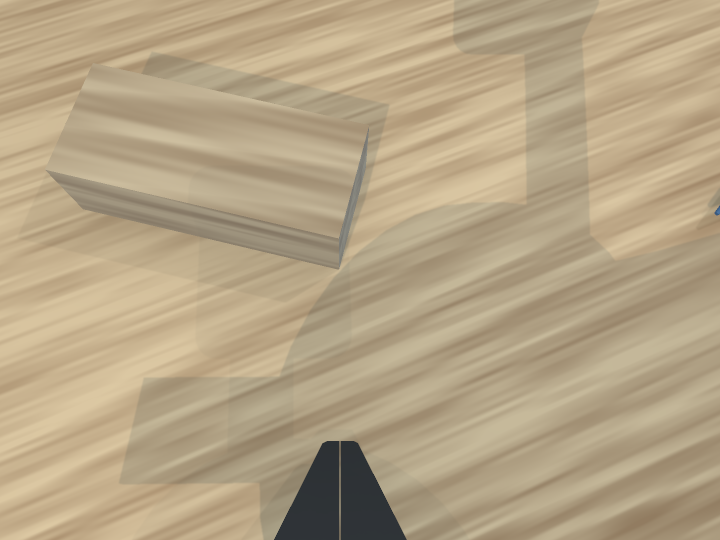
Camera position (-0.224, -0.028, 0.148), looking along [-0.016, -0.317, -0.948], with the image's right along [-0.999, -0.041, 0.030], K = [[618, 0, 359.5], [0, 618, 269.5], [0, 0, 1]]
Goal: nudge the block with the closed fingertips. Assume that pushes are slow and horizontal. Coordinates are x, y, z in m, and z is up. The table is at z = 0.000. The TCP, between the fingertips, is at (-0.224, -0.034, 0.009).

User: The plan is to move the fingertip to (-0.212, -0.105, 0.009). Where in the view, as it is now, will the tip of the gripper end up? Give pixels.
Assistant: (307, 153)

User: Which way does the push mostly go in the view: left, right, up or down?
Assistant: up

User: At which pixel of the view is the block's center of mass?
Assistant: (219, 169)

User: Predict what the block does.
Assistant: It slides, and turns counterclockwise by about 35° (seen from above).
